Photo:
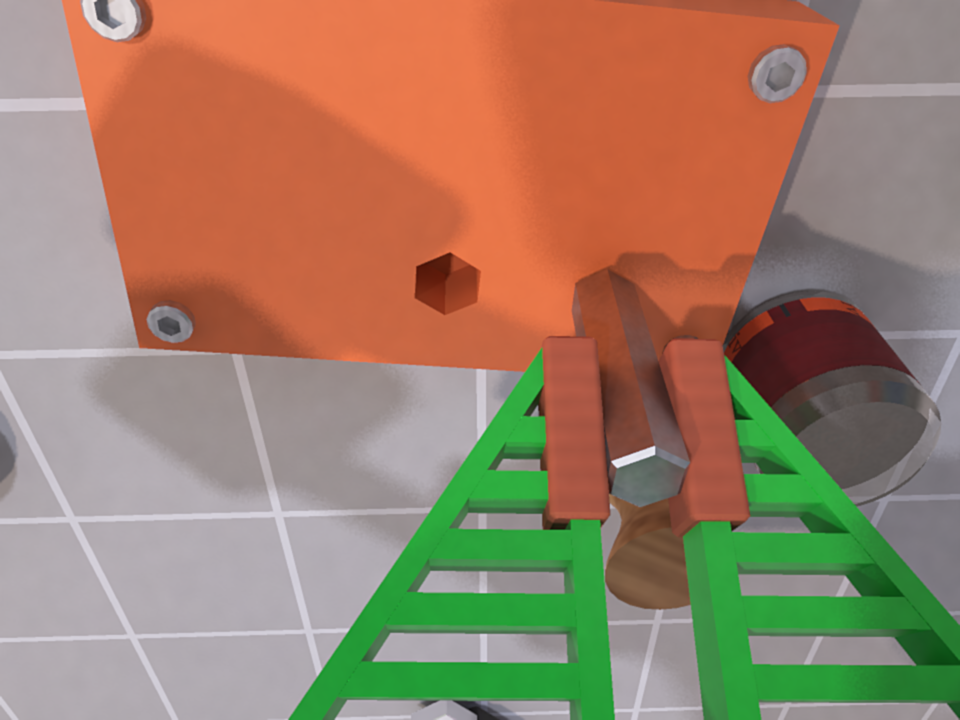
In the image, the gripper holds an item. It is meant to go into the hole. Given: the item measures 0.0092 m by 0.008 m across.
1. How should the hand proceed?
Turn the item 4 degrees clockwise, as seen from its back end. Move the item 21 mm left and 5 mm toward the camera. Then slide it straight in.
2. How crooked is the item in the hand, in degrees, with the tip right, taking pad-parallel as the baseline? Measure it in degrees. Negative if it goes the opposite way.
0
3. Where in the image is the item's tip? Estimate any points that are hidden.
(601, 295)
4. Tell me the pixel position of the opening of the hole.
(447, 284)
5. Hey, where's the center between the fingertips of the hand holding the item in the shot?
(626, 353)
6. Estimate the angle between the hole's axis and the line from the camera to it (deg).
31 degrees
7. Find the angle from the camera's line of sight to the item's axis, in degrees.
36 degrees
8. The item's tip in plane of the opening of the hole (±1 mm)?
Yes
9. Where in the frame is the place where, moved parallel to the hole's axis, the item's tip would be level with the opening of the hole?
(601, 294)
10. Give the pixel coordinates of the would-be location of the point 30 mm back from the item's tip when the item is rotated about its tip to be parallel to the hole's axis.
(647, 448)
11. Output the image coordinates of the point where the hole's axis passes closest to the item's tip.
(447, 285)
